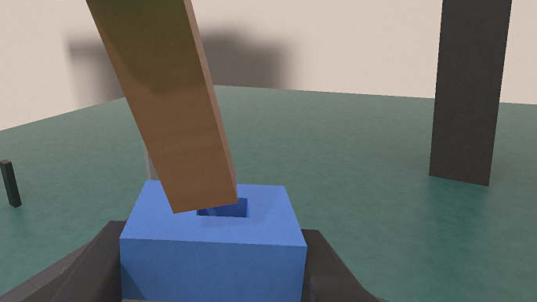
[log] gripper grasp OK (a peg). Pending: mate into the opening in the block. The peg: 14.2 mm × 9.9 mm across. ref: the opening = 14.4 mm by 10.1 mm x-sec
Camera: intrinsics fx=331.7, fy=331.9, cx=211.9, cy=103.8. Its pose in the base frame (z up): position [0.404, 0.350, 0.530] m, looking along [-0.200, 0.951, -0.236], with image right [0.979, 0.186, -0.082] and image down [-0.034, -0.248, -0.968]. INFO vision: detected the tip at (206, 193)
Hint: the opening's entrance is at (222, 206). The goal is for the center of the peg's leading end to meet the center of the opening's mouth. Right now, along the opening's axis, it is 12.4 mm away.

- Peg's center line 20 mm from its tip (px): (182, 121)
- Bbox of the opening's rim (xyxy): [196, 195, 250, 217]
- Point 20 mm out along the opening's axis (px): (226, 139)
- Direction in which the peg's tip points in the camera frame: [0.23, 0.85, 0.48]
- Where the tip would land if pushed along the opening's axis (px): (205, 241)
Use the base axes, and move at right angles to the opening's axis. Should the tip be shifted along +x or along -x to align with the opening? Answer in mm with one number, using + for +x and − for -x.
1.7
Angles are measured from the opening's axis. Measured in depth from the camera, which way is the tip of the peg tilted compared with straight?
Away from the camera
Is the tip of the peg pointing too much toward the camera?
No
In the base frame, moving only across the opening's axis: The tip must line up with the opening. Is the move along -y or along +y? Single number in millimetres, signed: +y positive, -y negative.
16.0
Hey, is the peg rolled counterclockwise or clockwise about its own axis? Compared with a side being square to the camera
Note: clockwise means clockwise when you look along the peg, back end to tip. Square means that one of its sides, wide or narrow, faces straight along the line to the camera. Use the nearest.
Clockwise
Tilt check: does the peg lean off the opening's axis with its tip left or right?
Right
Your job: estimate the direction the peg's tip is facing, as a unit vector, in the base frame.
[0.10, 0.29, -0.95]
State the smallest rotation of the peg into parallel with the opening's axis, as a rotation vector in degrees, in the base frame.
[-17, 12, 2]
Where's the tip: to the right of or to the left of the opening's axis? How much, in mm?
4.2 mm left
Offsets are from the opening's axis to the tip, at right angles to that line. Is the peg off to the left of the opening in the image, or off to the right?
It's off to the left.
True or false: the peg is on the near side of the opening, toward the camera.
True
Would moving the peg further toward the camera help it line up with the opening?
No
